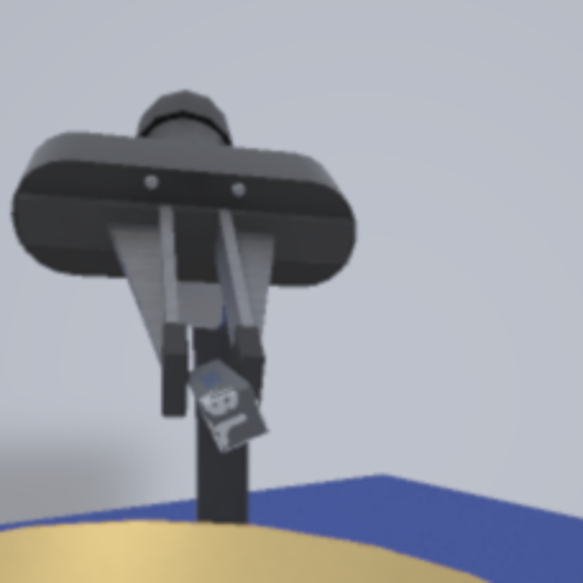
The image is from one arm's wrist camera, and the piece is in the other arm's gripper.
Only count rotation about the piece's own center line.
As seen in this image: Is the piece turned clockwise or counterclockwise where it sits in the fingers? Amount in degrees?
counterclockwise, 24°
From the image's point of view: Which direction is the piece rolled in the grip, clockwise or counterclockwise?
counterclockwise
